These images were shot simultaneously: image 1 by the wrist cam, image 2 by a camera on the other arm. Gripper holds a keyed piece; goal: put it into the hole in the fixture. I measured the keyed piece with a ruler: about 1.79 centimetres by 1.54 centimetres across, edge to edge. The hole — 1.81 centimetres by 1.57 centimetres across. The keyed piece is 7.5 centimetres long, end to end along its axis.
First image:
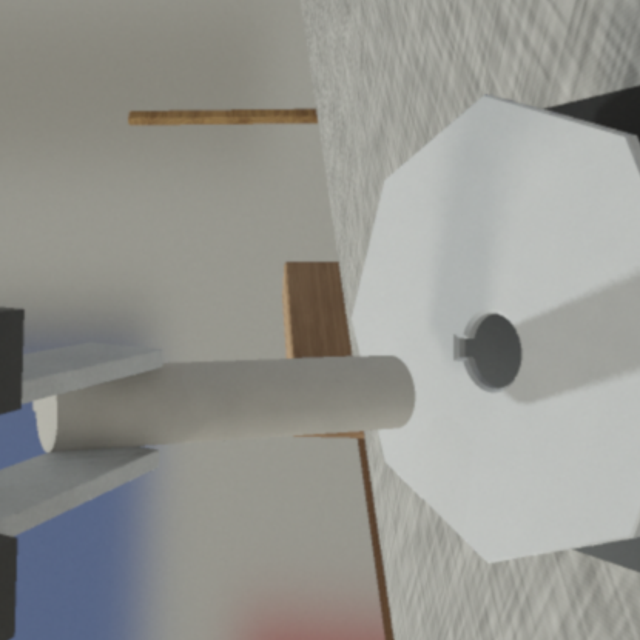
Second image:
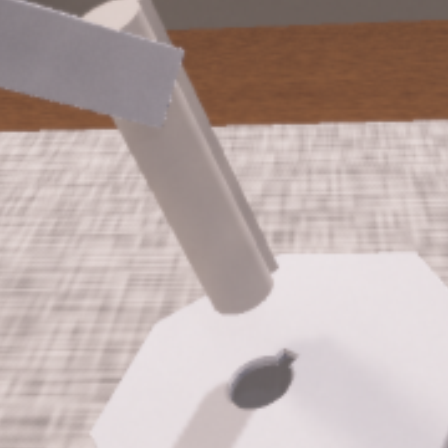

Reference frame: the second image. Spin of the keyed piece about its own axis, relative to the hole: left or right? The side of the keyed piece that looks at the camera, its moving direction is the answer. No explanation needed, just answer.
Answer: left
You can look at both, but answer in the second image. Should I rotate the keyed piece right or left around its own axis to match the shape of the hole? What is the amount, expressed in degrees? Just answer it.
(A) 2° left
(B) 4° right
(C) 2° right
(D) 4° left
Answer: B
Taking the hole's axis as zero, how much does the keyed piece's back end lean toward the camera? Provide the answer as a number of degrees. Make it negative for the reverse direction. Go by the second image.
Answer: -1
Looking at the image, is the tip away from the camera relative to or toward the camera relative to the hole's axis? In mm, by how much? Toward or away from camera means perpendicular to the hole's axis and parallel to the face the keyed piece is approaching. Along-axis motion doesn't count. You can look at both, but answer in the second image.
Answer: 13.1 mm away
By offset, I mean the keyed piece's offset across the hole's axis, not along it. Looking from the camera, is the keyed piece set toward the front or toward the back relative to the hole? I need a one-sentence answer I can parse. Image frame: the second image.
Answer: It is set toward the back.
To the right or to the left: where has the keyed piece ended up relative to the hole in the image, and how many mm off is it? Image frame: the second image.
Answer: To the right, 6.1 mm
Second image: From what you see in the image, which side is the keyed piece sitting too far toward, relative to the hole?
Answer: The right
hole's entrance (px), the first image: (490, 350)
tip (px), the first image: (392, 391)
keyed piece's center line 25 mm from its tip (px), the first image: (288, 397)
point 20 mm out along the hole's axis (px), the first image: (409, 352)
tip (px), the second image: (242, 292)
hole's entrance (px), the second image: (259, 382)
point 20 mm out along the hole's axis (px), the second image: (228, 322)
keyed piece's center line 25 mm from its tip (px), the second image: (201, 211)
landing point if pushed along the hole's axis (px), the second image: (266, 339)
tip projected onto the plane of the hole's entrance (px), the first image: (453, 389)
